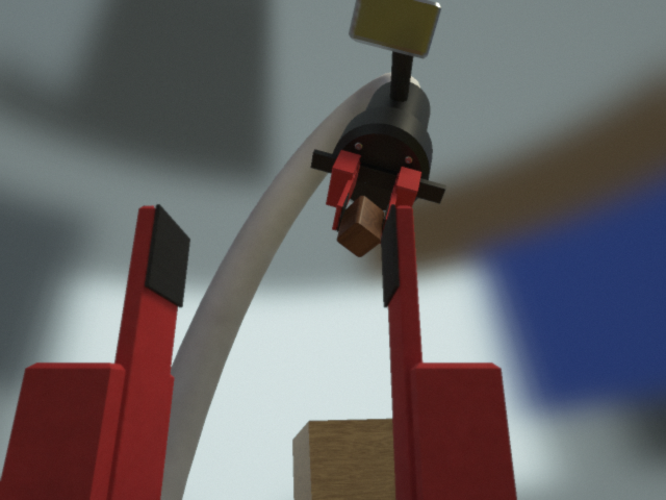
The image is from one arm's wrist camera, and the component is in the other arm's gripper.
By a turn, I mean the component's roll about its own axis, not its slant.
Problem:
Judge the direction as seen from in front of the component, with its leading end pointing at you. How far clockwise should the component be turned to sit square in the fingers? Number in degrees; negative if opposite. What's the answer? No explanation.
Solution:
-30
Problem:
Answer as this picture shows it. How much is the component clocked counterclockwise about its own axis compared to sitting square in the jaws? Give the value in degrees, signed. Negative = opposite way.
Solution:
-30
